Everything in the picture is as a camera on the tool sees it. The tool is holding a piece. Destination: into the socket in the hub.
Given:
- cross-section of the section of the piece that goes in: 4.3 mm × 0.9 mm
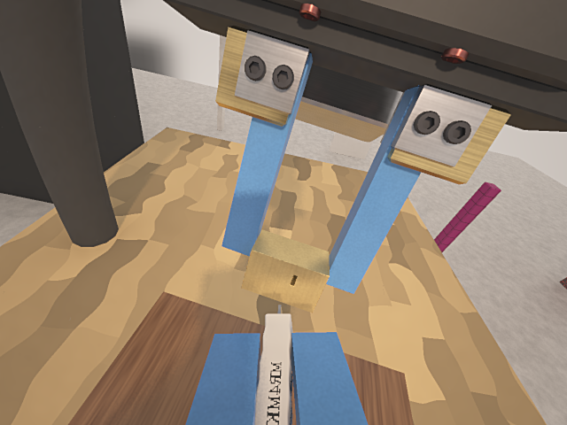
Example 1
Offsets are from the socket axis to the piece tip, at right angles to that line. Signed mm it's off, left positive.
2.5 mm
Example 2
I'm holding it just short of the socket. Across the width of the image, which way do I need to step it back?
To the right.
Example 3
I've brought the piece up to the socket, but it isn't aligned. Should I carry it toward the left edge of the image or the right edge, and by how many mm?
The right edge, 2.5 mm
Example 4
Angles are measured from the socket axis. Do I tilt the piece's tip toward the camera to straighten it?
No.
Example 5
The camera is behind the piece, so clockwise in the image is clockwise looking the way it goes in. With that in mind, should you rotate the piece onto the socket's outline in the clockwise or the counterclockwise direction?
Rotate it in the clockwise direction.
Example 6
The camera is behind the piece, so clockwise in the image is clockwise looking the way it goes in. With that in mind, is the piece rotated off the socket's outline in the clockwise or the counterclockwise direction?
It's rotated off in the counterclockwise direction.
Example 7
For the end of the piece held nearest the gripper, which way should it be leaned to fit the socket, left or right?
left
